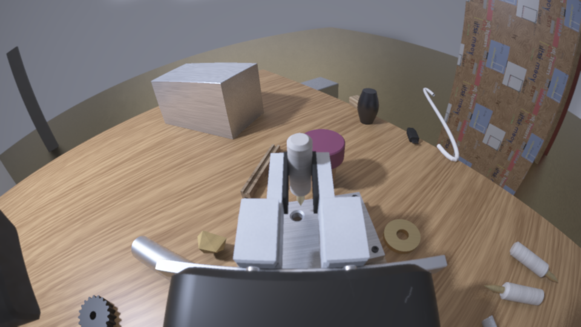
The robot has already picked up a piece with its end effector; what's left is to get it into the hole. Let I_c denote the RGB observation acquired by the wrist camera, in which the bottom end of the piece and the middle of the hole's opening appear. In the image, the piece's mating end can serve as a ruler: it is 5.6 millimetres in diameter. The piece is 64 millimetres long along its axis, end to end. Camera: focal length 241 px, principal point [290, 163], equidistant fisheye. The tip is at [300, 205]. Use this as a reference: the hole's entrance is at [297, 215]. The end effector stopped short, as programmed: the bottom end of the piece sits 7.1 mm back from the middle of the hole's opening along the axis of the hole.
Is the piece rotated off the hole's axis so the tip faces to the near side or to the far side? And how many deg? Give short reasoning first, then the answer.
Tip at [300, 205]
50 mm back along its center line: [299, 157]
If it were straight, that would be at [297, 148]
The difference has a component of 8.7 px to the near side
At about 1.07 px/mm, that's 8.7 / 1.07 = 8.1 mm
Its upper end leans asin(8.1 / 50) = 9° that way, so its tip points to the far side
Final answer: 9° to the far side
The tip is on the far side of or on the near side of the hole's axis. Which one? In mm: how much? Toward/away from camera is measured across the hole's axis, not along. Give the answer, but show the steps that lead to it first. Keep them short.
Tip at [300, 205], hole at [297, 215]
Gap along the axis ≈ 7.1 mm
Pushed straight in, it lands at [301, 211]
Its miss has a component of 4.0 px to the far side
Scale that way ≈ 1.07 px/mm
Offset = 4.0 / 1.07 = 3.7 mm
Final answer: 3.7 mm to the far side
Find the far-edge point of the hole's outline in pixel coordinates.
[296, 211]
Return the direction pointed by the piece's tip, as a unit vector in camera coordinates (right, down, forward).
[0.04, 0.66, 0.75]
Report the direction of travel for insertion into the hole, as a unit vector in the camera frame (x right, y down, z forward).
[0.07, 0.77, 0.63]
